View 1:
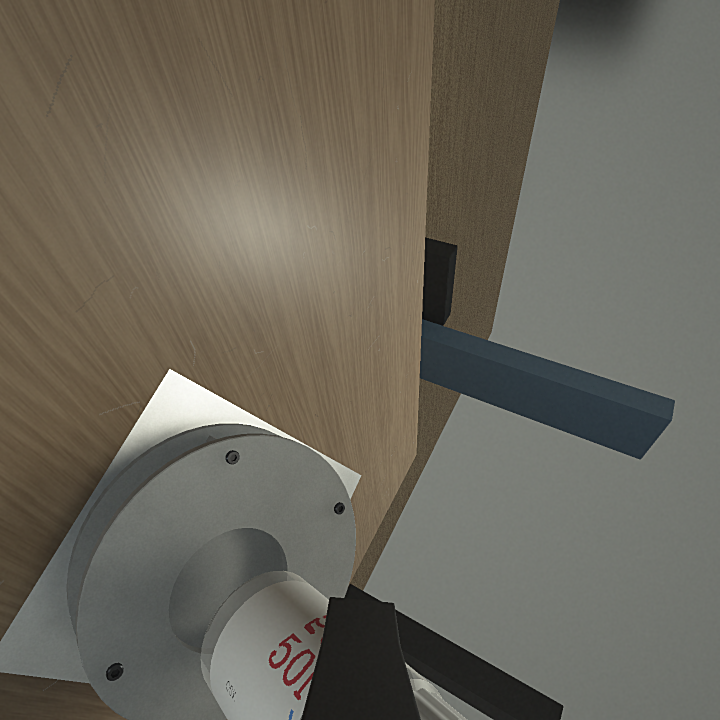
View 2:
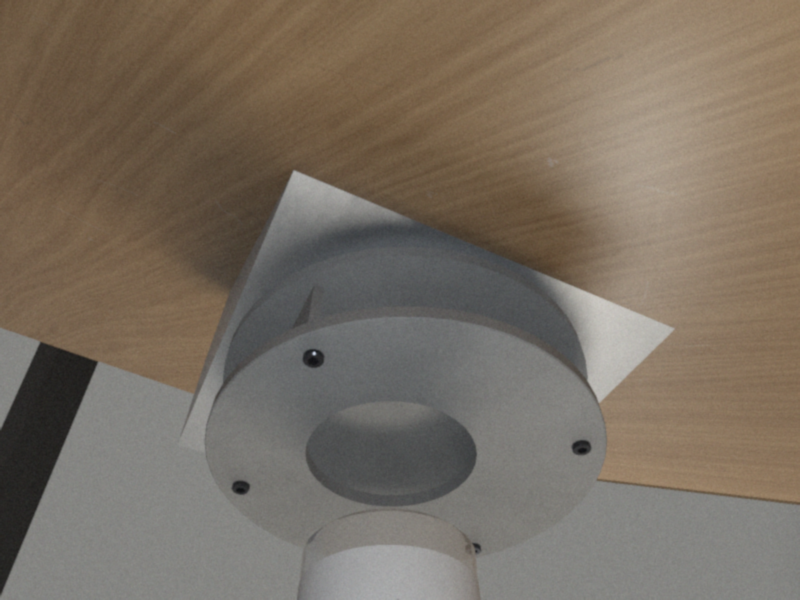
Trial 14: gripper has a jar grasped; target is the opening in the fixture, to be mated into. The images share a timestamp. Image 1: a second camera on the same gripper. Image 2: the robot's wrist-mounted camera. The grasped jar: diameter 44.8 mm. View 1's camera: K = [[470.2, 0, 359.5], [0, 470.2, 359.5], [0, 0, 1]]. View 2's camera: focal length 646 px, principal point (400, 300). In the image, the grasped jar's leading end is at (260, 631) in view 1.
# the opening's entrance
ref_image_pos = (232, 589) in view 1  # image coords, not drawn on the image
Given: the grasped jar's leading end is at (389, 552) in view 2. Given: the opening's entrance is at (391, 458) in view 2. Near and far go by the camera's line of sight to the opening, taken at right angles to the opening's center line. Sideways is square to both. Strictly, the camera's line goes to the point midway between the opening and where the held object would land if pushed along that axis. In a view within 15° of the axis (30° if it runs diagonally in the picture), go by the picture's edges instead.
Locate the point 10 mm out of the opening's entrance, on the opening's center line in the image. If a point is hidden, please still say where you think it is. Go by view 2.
(390, 486)
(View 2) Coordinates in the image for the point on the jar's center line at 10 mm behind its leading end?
(388, 590)
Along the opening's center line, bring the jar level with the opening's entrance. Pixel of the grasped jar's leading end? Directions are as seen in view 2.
(390, 452)
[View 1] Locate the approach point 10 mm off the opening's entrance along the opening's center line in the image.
(242, 601)
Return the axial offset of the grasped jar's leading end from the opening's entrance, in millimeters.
31.8
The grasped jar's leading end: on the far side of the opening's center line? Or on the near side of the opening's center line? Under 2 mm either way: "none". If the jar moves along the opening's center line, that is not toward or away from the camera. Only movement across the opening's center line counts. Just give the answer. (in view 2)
near side
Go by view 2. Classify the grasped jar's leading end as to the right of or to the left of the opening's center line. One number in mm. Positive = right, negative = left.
-0.2
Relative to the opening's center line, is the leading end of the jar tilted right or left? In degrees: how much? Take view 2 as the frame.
0°
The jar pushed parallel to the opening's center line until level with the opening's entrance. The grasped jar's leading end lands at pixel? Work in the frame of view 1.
(226, 591)
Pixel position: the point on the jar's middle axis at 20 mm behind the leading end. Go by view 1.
(287, 662)
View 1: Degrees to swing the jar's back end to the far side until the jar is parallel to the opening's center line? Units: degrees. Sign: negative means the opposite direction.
+1
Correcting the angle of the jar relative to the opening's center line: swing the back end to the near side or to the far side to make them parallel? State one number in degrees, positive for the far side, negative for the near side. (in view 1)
+1
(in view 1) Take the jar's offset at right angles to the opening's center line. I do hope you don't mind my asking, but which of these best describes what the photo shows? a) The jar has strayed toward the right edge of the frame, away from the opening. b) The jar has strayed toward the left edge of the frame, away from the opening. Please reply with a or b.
b
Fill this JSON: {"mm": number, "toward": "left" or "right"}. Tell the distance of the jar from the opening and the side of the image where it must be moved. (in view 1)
{"mm": 2.2, "toward": "right"}
